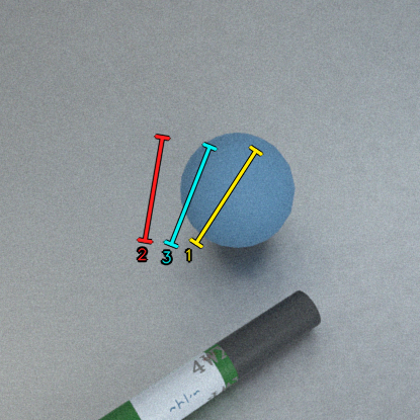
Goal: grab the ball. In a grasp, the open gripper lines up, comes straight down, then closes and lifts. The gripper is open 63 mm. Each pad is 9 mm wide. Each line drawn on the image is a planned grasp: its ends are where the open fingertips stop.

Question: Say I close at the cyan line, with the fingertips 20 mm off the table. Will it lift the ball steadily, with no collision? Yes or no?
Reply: No
